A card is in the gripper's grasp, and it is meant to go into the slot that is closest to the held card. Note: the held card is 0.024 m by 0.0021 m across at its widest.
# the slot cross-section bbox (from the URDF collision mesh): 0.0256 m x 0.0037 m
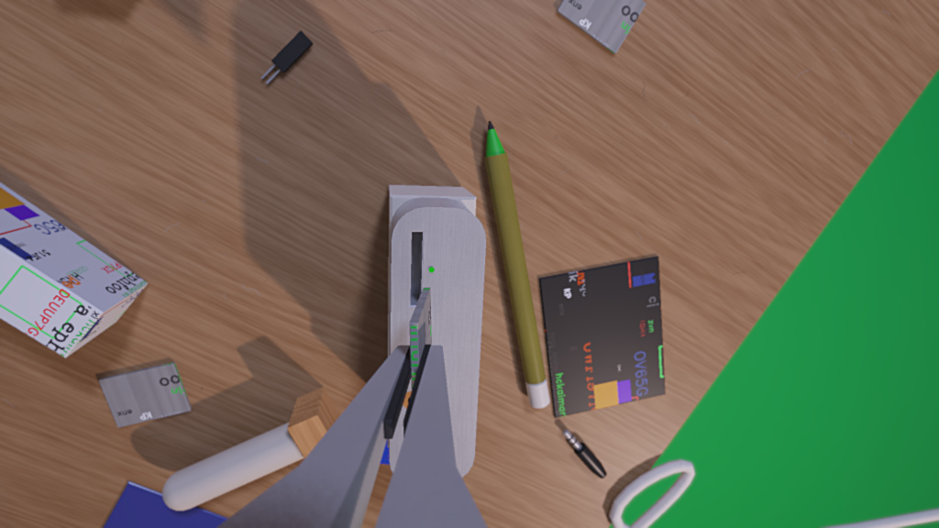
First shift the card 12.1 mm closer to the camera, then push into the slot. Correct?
No. Swing the card's tail end 10 degrees right and 3 degrees farther from the camera, pivoting on its leading end. Turn it 3 degrees clockwise, as seen from its tail end. Then make that move, and slide it straight in.
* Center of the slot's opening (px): (416, 269)
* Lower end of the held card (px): (428, 325)
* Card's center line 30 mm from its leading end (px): (416, 366)
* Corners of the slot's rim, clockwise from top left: (411, 232), (422, 232), (421, 305), (410, 305)
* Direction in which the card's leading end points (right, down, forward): [0.02, -0.22, 0.97]
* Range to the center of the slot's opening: 17.8 cm
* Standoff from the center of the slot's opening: 21.4 mm
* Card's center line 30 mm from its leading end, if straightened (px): (437, 368)
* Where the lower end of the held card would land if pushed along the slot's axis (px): (423, 303)
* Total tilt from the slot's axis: 10 degrees
